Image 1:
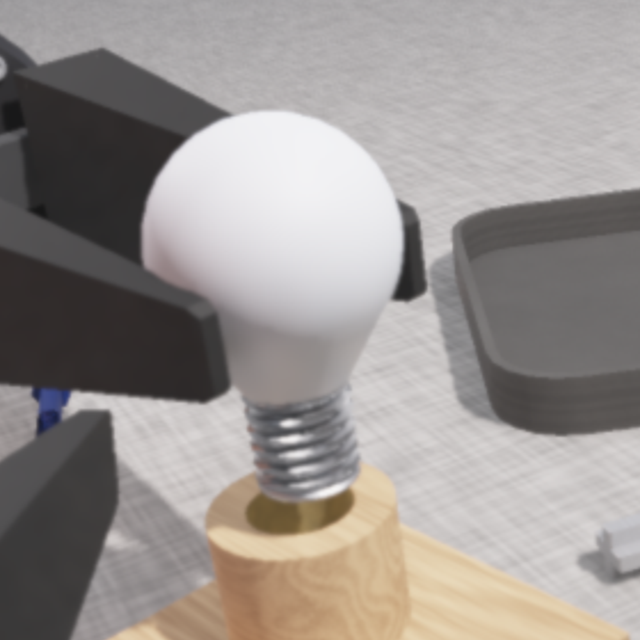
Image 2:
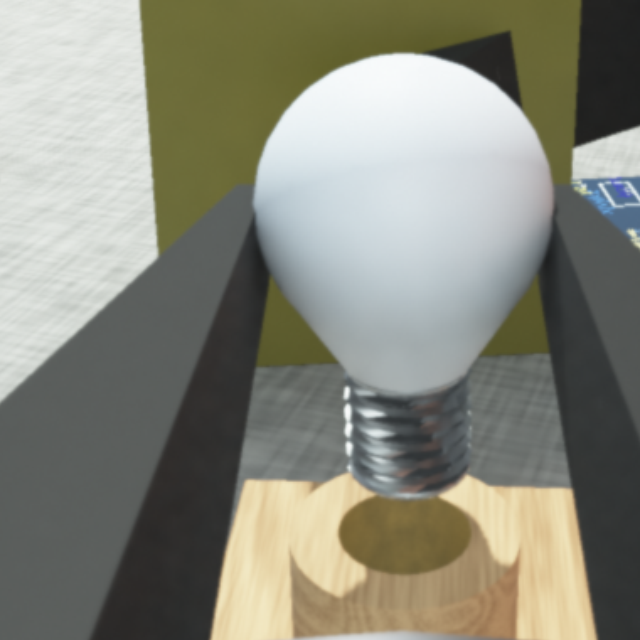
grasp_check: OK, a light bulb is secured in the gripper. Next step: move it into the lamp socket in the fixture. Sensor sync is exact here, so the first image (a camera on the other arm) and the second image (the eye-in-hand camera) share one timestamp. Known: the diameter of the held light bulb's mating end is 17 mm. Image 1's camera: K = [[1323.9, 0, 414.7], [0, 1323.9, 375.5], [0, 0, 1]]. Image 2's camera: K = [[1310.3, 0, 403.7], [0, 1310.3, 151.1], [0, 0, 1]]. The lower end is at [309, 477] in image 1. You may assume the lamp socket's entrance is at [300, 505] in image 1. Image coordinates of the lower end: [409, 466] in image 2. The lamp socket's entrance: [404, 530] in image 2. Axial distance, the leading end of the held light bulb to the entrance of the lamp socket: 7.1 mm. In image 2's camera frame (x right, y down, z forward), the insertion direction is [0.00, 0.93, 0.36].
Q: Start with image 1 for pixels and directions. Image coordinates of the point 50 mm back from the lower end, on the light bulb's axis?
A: [261, 167]
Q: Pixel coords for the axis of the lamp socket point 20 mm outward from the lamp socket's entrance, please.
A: [281, 395]
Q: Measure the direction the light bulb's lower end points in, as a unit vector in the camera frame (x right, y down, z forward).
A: [0.10, 0.90, 0.41]
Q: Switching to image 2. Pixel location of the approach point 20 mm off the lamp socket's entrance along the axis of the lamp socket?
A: [404, 401]
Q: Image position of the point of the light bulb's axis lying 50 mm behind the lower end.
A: [401, 119]
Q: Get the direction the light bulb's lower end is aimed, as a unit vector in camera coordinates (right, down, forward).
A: [0.02, 0.93, 0.37]
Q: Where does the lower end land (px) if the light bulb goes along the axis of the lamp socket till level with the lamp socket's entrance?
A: [409, 509]
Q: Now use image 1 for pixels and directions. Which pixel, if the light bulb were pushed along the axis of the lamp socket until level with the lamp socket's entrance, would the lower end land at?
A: [316, 515]
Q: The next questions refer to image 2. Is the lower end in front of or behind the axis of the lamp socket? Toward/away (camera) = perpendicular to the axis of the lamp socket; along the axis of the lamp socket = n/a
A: Behind
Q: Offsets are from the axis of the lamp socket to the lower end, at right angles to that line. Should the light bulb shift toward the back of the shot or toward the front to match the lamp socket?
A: Toward the front
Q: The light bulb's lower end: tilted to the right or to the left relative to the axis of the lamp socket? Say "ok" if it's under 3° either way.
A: ok
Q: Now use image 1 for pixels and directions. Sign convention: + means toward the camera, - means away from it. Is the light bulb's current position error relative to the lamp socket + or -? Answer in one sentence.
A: The error is +.
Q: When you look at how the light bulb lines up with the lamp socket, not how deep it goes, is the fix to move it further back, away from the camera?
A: Yes
